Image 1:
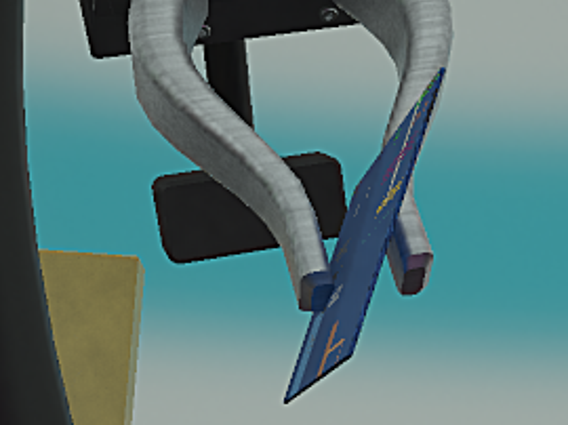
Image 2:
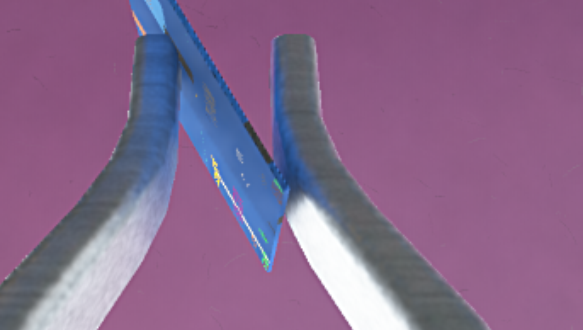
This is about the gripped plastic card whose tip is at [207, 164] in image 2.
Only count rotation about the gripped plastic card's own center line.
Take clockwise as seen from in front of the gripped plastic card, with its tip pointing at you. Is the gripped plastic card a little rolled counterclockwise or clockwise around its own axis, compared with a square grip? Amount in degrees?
Clockwise, 30°
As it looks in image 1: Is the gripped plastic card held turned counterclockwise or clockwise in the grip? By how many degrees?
Clockwise, 30°
